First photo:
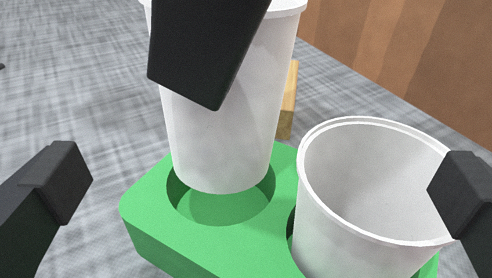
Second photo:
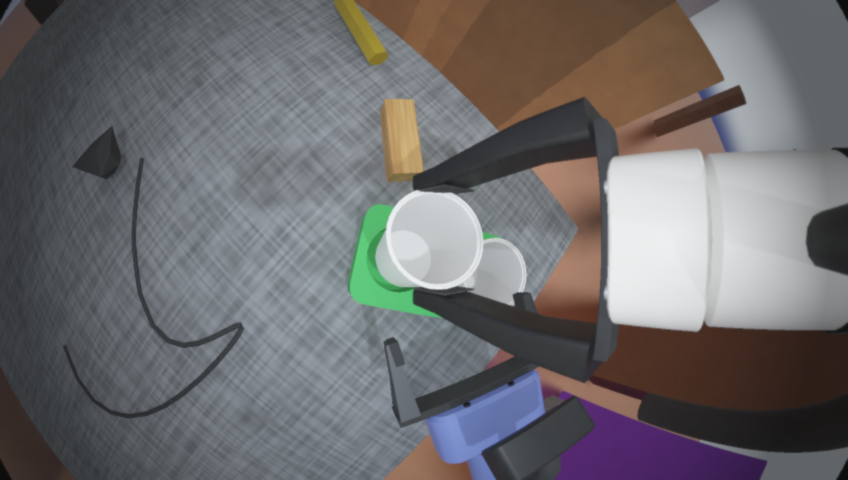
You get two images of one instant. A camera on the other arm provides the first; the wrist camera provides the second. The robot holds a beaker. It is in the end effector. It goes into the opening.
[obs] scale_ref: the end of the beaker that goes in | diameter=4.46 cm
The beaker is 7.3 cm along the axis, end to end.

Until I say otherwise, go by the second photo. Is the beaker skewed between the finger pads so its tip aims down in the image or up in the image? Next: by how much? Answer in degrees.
12° down

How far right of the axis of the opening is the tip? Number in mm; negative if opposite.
0.4

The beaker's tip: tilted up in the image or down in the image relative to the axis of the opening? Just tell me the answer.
down

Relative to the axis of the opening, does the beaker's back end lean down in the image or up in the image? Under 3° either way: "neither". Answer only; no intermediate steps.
up
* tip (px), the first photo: [221, 160]
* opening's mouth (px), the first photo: [221, 179]
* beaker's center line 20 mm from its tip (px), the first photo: [222, 124]
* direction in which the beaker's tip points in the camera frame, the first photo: [-0.06, 0.82, 0.57]
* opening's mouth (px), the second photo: [399, 258]
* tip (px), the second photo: [404, 257]
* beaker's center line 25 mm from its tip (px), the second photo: [413, 252]
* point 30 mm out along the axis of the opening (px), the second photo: [409, 257]
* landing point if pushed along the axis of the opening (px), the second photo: [400, 258]
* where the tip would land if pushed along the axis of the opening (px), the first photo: [222, 178]
